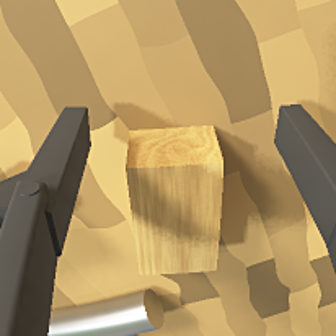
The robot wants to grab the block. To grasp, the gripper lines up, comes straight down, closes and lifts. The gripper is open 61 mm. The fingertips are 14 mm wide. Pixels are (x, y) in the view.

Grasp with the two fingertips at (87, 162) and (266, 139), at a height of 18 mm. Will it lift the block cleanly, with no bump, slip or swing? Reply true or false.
true
